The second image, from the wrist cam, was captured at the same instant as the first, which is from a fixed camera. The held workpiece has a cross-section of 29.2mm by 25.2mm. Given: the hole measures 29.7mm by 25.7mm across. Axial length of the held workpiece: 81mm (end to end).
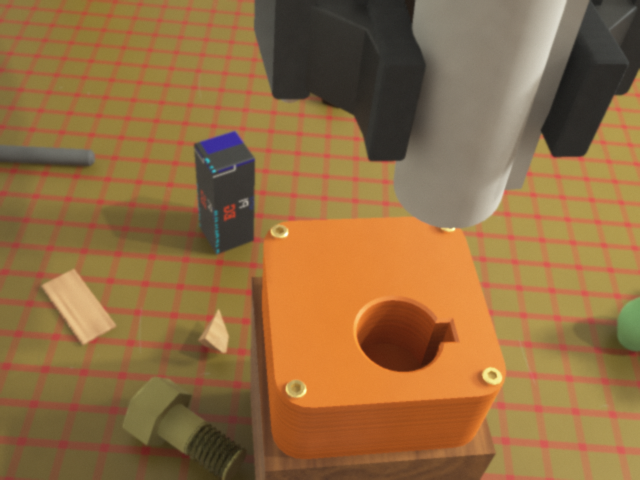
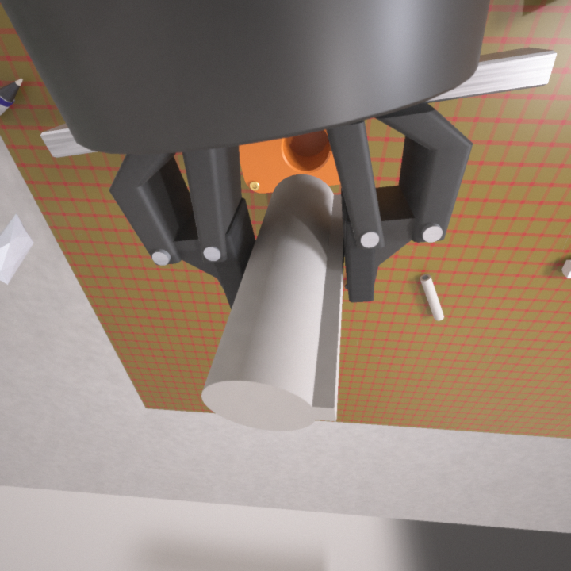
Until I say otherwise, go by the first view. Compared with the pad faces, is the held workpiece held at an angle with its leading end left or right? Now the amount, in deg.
6° right
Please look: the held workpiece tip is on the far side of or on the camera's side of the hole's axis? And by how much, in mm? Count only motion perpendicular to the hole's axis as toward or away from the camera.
1.5 mm to the camera's side
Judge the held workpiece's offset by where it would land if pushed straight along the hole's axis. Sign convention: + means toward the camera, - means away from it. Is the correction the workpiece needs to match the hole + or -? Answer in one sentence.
The correction is -.
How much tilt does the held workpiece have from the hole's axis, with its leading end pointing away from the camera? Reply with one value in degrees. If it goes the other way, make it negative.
8
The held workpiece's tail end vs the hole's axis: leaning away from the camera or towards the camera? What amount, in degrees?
8° towards
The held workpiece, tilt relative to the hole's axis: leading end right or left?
right
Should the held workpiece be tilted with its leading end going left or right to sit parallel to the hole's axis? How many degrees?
3° left
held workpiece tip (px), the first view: [447, 184]
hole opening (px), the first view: [399, 333]
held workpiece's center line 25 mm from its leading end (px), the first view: [464, 108]
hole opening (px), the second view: [306, 148]
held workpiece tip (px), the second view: [303, 204]
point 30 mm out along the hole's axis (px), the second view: [304, 167]
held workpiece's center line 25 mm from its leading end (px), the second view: [294, 244]
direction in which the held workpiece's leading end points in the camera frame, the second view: [0.15, -0.72, 0.68]
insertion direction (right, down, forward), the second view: [0.07, -0.63, 0.77]
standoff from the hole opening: 65.7 mm
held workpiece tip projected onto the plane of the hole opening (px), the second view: [307, 151]
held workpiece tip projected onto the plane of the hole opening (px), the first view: [401, 338]
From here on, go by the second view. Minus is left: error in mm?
0.9 mm
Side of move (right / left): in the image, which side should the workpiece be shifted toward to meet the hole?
Left
